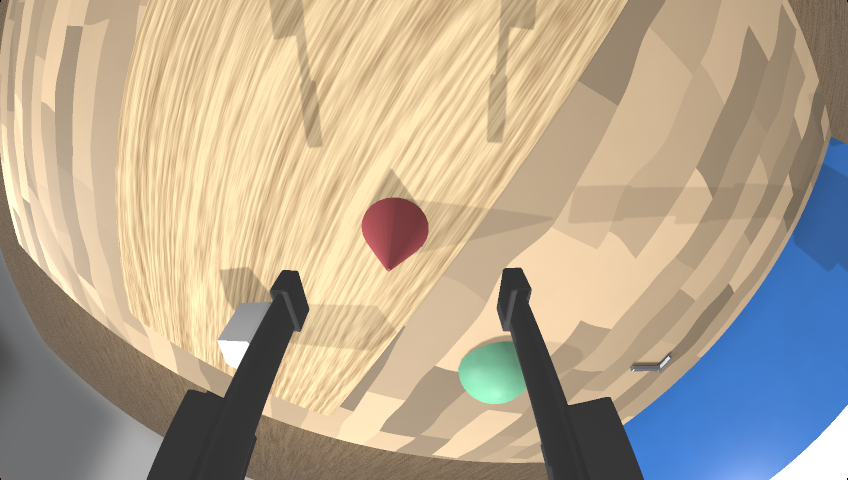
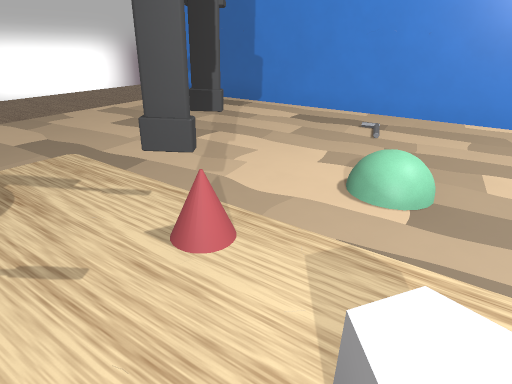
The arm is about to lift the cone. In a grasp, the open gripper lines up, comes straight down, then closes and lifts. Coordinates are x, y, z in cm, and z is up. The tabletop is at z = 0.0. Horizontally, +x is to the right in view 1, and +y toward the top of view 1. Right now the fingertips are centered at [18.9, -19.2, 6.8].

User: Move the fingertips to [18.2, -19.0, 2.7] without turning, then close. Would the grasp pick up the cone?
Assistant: Yes.
